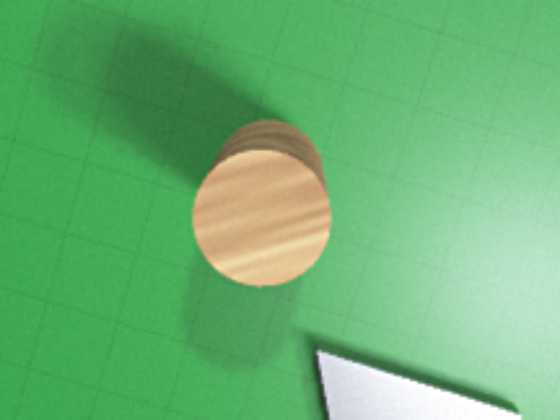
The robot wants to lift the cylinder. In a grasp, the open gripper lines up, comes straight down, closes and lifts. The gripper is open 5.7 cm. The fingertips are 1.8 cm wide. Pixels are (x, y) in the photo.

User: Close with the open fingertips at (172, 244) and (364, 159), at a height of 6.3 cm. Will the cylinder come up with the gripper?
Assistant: Yes
